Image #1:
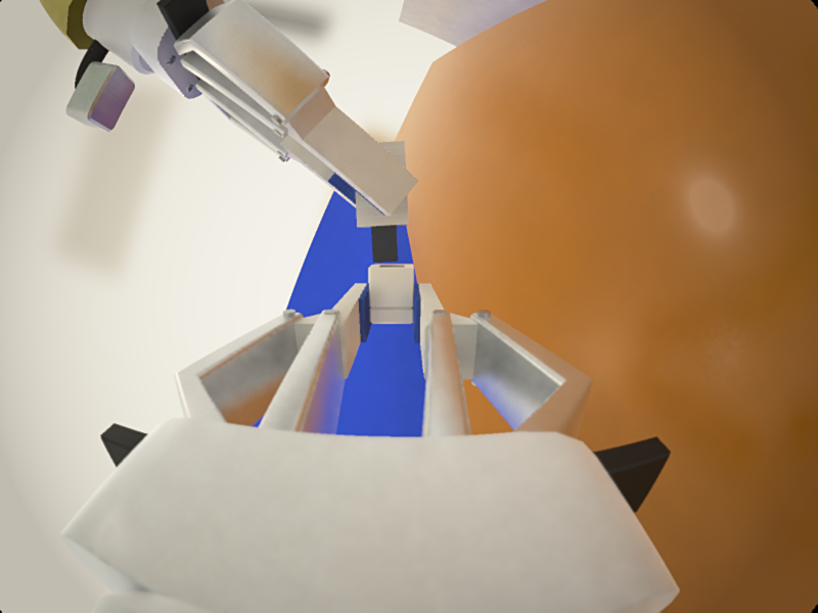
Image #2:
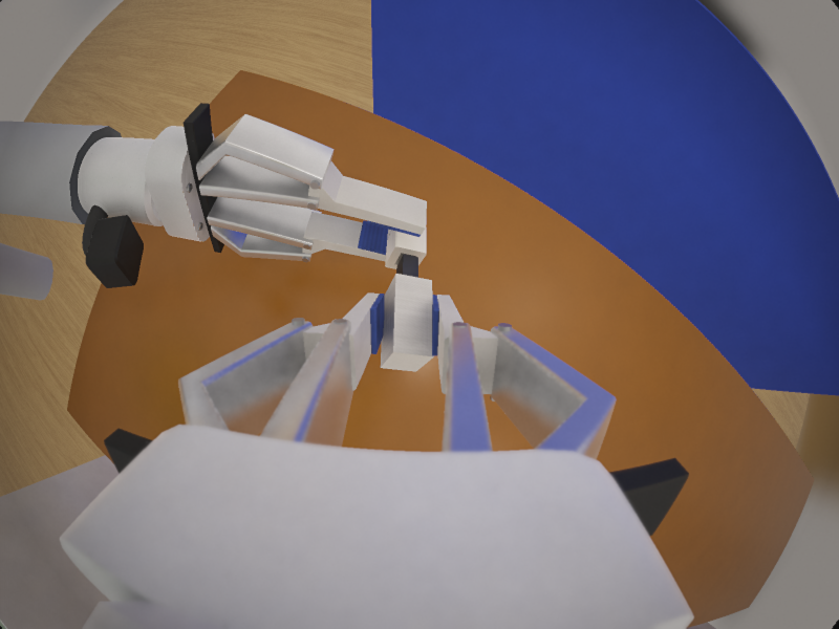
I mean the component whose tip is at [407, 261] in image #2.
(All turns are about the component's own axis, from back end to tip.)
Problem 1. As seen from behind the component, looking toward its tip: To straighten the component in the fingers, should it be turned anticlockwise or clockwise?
Anticlockwise
